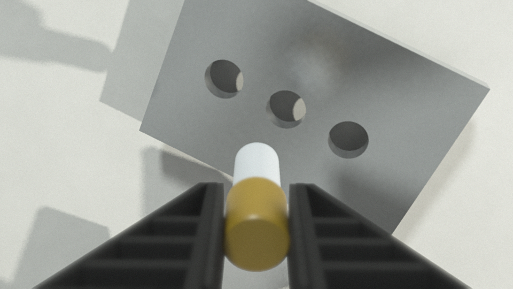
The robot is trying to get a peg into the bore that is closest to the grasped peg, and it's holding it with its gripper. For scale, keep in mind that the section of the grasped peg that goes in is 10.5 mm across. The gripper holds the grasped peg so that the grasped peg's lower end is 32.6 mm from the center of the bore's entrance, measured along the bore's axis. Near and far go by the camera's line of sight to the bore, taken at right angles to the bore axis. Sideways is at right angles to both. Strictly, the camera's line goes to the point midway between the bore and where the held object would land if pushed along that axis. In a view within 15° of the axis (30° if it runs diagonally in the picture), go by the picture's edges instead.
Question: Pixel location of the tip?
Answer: [256, 162]
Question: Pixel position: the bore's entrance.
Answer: [285, 109]
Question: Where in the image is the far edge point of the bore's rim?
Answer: [277, 126]
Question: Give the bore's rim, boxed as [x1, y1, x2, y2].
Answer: [265, 90, 305, 128]
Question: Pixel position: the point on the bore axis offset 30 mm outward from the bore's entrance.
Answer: [265, 150]
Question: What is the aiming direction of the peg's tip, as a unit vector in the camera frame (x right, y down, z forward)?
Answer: [0.00, -0.41, 0.91]
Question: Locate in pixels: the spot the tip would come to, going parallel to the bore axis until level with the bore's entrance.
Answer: [279, 116]
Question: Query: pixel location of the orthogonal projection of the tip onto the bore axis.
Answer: [263, 154]
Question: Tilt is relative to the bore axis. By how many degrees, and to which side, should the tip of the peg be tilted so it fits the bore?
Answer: 11° to the right
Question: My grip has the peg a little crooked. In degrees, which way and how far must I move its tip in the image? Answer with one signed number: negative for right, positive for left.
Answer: -11°
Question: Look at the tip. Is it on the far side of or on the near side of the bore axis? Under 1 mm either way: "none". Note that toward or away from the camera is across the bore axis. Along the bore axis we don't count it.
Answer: far side
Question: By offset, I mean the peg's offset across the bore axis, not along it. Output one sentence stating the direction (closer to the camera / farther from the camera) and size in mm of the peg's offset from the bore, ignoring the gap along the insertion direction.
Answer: The peg is 3 mm farther from the camera.
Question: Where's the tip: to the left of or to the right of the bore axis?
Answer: left
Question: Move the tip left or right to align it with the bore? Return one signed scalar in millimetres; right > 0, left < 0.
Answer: +1
